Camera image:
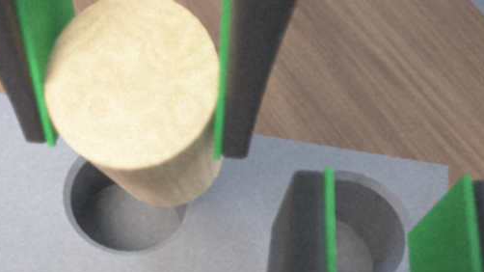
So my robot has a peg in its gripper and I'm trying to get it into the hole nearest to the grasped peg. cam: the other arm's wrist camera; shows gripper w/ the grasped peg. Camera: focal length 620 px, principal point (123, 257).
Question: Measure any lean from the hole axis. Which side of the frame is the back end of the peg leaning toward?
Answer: Left
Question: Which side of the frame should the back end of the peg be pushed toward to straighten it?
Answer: Right
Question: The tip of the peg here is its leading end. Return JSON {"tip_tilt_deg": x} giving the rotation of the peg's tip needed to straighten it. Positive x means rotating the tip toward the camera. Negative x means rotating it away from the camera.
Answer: {"tip_tilt_deg": 20}
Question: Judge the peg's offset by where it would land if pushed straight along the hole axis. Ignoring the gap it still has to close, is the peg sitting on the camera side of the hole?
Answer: No
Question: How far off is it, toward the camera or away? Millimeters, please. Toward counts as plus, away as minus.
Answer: -5 mm
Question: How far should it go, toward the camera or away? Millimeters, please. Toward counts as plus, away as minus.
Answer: +5 mm
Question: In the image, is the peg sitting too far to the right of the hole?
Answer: Yes
